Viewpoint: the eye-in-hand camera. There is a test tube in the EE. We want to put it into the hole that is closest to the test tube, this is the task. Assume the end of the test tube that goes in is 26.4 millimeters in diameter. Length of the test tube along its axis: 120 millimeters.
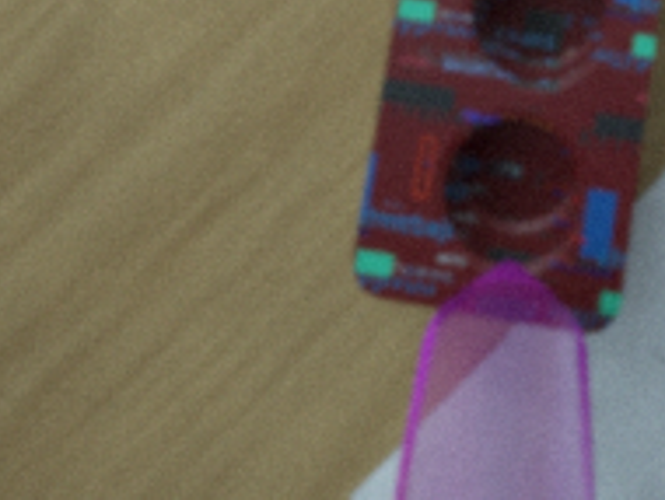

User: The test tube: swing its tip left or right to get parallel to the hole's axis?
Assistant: right
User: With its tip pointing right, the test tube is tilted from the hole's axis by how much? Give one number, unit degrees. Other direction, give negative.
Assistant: -3
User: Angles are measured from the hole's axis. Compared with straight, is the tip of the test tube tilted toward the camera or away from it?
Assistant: The tip is tilted 11° toward the camera.
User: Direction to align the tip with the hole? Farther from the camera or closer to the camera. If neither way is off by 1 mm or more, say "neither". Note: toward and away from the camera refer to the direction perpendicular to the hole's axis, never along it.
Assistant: closer
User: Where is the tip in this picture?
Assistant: (510, 279)
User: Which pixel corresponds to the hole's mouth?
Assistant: (511, 192)
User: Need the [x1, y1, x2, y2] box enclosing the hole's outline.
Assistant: [442, 119, 580, 267]
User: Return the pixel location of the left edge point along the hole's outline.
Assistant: (444, 179)
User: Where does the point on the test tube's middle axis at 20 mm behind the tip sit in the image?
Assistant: (505, 349)
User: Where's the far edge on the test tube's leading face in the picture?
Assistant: (506, 297)
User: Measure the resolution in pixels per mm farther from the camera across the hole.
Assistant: 5.1
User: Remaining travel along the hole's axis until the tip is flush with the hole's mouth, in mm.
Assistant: Hard to tell from nearly end-on: probably 18 to 45 mm. A look from the side would help.
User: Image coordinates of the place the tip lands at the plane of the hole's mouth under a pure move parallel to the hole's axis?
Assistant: (520, 215)
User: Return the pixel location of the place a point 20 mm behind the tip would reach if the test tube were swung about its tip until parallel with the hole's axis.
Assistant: (502, 324)
